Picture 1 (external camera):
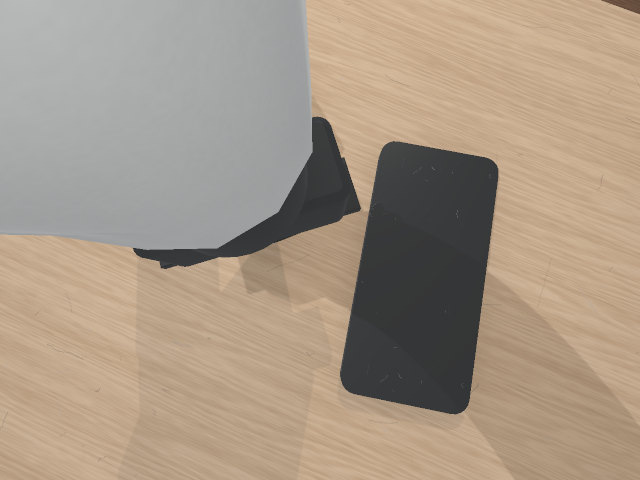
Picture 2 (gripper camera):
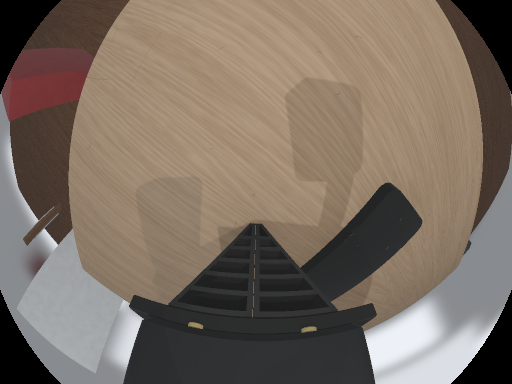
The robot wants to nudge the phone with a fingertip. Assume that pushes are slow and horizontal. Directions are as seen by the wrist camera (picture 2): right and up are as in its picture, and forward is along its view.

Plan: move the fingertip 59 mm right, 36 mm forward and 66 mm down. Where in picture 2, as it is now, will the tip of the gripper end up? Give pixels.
(320, 287)

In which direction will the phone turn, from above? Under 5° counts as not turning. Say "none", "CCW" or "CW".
CCW

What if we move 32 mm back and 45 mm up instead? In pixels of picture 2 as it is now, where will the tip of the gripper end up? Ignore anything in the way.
(255, 132)
